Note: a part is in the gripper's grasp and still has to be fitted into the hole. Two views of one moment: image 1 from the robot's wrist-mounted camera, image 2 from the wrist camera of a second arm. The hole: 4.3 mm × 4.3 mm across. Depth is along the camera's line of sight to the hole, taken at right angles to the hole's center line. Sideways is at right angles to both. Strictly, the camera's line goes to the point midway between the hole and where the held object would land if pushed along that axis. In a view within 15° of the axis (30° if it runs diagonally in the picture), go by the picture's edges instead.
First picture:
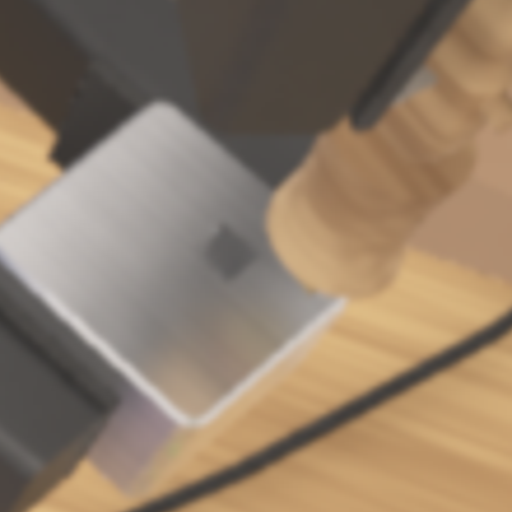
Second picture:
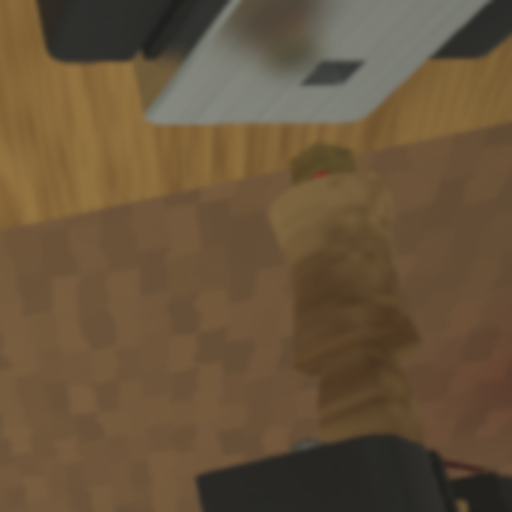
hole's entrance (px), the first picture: (225, 253)
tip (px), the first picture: (315, 267)
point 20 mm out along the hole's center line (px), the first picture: (313, 123)
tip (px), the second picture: (320, 154)
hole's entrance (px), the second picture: (332, 73)
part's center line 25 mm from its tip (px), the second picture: (360, 383)
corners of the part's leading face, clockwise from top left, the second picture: (288, 160), (316, 140), (351, 148), (323, 167)
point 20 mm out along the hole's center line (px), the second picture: (387, 256)
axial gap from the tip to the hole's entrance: 5.4 mm
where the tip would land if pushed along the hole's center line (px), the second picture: (307, 108)
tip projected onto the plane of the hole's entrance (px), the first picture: (290, 298)
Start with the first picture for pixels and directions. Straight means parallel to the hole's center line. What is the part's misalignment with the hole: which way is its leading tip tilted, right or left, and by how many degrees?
Right, 3 degrees
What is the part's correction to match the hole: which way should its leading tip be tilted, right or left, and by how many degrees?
Left, 3 degrees
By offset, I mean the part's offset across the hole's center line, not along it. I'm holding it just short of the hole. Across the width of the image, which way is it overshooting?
To the right.
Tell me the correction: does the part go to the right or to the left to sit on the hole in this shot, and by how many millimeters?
To the left, 6.7 millimeters
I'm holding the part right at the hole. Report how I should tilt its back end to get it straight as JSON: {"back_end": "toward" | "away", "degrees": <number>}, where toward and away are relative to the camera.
{"back_end": "away", "degrees": 6}
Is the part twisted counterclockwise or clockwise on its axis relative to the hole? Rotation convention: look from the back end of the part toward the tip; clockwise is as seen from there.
clockwise
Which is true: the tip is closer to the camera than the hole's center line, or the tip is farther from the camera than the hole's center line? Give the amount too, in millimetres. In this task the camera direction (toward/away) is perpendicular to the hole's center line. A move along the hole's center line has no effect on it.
closer, 0.4 mm
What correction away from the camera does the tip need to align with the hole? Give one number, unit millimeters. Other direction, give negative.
0.4
